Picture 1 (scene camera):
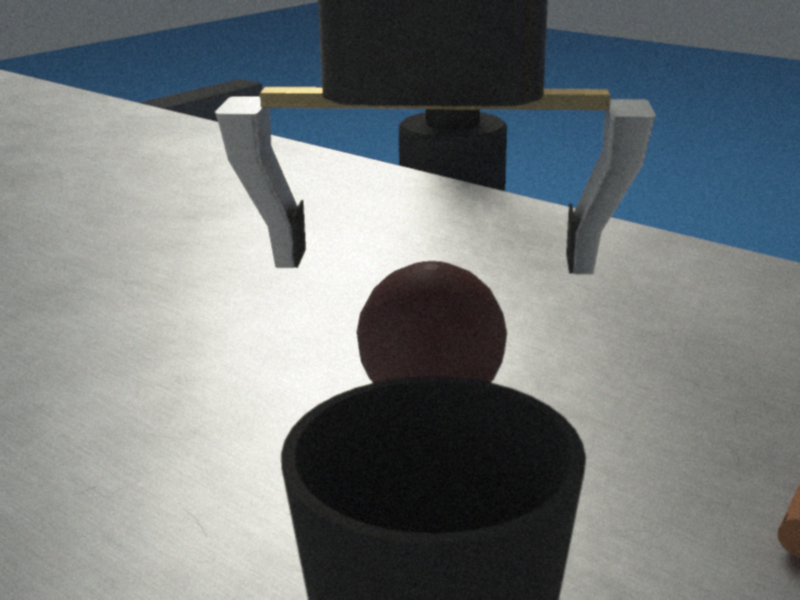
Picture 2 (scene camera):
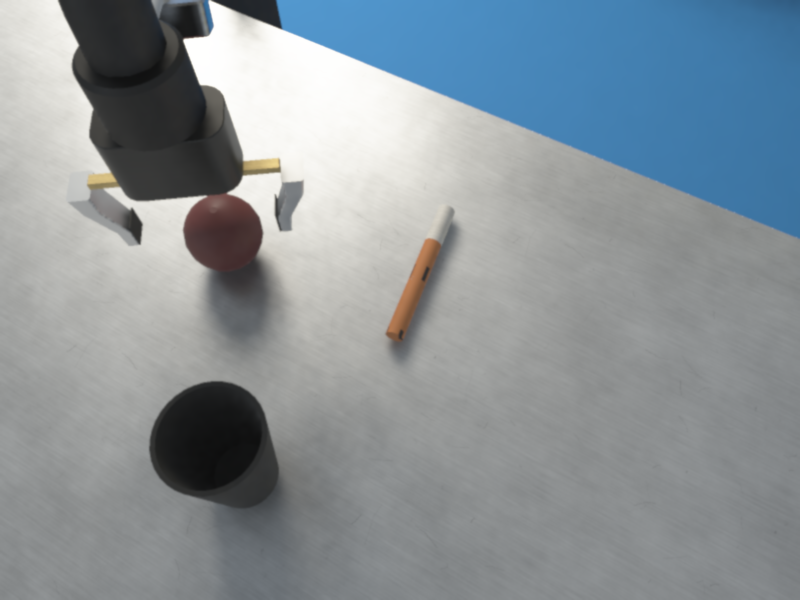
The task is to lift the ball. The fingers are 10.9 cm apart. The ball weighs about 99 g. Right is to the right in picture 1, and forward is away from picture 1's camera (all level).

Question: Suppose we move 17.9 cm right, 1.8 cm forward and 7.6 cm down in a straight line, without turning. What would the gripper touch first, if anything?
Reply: The ball
